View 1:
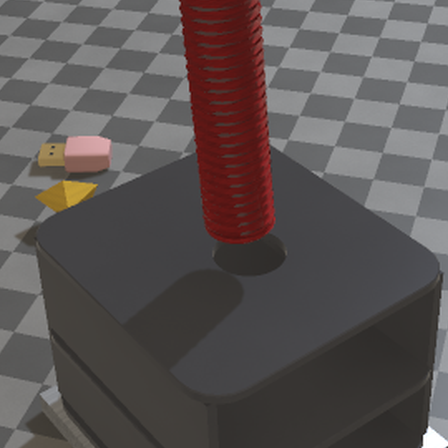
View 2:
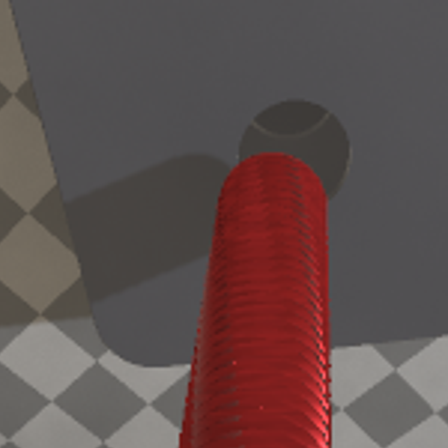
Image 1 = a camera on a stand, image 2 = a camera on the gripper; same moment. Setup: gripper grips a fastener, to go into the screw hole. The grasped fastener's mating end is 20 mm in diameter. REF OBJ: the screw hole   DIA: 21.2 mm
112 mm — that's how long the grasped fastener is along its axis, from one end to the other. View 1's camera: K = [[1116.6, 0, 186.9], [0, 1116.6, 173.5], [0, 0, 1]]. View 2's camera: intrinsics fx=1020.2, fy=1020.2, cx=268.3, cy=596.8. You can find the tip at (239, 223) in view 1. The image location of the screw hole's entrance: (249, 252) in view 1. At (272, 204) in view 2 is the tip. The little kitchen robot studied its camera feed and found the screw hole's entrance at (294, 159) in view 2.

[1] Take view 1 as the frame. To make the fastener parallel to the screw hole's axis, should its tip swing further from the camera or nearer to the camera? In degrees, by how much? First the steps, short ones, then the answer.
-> If it were straight, the fastener would be seen about 53° from end-on
It's seen about 52° from end-on
Its tail end leans 53 - 52 = 1° nearer to the camera, so its tip points further from the camera
So: Nearer, 1°
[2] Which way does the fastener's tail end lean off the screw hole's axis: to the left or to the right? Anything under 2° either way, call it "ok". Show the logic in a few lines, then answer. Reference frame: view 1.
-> Tip at (239, 223)
50 mm back along its center line: (225, 65)
If it were straight, that would be at (234, 62)
The difference has a component of 9.2 px to the left
At about 4.02 px/mm, that's 9.2 / 4.02 = 2.3 mm
Its tail end leans asin(2.3 / 50) = 3° that way, so its tip points to the right
So: Left
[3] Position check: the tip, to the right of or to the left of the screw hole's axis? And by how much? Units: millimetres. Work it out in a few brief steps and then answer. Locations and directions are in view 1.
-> Tip at (239, 223), screw hole at (249, 252)
Gap along the axis ≈ 13.9 mm
Pushed straight in, it lands at (240, 262)
Its miss has a component of 9.1 px to the left
Scale that way ≈ 3.53 px/mm
Offset = 9.1 / 3.53 = 2.6 mm
So: Left, 2.6 mm
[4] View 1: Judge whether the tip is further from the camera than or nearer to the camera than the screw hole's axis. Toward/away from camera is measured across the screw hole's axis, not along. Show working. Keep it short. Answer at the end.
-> View 1: tip at (239, 223), screw hole at (249, 252)
View 2: tip at (272, 204), screw hole at (294, 159)
Let g be the gap along the axis, d the offset away from view 1's camera, and s the offset to the right in view 1
s ≈ -2.6 mm
In view 1 it looks 8.1 mm out along the axis: 0.78 g + 0.62 d = 8.1
In view 2 it looks 7.1 mm out along the axis: 0.38 g - 0.74 d + 0.55 s = 7.1
Solving: g = 13.9 mm, d = -4.4 mm
So: Nearer
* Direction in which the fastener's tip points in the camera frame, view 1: [0.10, 0.81, 0.58]
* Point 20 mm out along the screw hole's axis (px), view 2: (298, 205)
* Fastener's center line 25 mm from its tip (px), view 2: (267, 271)
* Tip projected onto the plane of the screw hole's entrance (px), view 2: (270, 172)
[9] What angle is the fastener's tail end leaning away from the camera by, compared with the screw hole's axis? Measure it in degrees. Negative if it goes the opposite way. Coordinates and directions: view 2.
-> 0
